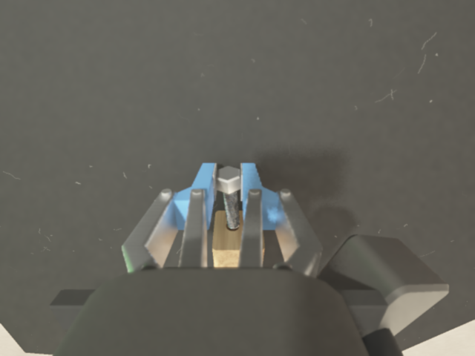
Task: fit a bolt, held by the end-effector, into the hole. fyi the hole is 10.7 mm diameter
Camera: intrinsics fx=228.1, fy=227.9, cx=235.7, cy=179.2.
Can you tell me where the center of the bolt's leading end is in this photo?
[233, 224]
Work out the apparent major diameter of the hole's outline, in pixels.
14 px
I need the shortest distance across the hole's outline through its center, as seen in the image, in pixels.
11 px
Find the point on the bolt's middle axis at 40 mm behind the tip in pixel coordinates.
[229, 184]
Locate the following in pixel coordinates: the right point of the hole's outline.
[239, 225]
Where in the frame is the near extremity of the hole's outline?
[232, 231]
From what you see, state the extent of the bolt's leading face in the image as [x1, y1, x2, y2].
[227, 219, 239, 229]
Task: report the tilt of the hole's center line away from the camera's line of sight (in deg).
40.6 degrees
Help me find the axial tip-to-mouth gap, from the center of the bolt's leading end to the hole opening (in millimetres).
2 mm
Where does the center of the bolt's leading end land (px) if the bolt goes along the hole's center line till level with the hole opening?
[233, 225]
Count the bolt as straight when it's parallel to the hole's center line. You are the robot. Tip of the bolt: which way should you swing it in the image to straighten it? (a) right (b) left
b
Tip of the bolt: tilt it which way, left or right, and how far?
3.9° to the left
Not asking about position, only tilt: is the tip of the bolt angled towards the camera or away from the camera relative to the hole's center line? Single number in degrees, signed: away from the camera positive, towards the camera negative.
+0.3
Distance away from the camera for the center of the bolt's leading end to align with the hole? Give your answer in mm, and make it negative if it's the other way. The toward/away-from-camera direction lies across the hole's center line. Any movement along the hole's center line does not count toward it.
0
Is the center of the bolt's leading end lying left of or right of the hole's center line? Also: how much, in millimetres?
right, 1 mm
